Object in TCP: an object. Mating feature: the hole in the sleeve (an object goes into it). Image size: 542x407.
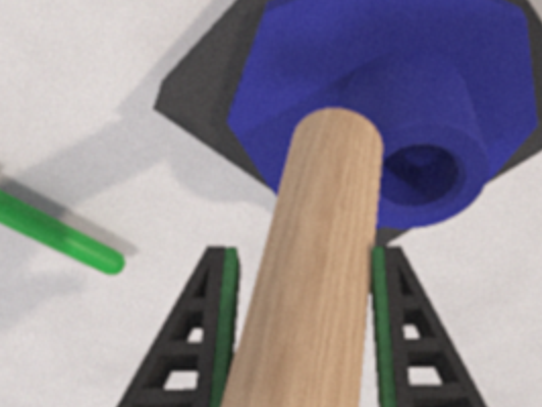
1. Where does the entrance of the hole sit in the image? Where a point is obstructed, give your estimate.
[417, 181]

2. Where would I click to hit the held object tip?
[337, 147]

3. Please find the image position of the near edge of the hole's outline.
[415, 148]

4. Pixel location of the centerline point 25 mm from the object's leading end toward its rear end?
[321, 240]

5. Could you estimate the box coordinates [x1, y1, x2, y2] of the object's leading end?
[293, 108, 381, 181]

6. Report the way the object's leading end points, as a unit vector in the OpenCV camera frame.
[0.09, -0.75, 0.65]

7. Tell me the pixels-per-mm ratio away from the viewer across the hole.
3.4

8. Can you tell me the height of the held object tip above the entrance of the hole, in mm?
3

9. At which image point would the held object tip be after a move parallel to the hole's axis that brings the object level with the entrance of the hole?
[336, 137]

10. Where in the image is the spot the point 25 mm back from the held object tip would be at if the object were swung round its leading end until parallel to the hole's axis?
[341, 242]

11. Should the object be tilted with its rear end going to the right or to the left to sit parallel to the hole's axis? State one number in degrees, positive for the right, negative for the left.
+7.7

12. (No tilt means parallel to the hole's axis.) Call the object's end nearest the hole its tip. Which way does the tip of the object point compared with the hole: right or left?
Right

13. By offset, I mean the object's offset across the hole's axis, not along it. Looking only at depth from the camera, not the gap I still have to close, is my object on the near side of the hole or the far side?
It's on the near side.

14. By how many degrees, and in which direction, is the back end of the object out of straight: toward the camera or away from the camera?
2.2°, toward the camera

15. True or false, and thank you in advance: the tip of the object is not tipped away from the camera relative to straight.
False
